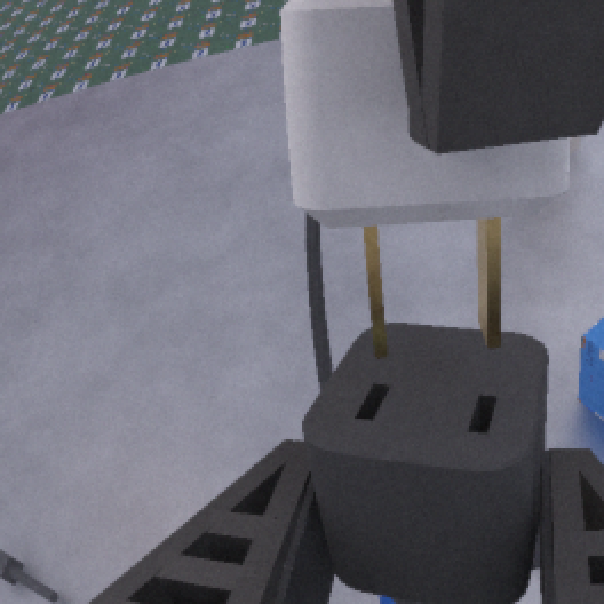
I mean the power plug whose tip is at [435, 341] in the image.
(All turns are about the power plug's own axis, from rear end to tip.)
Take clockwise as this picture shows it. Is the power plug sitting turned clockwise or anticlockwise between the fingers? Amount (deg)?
clockwise, 17 degrees
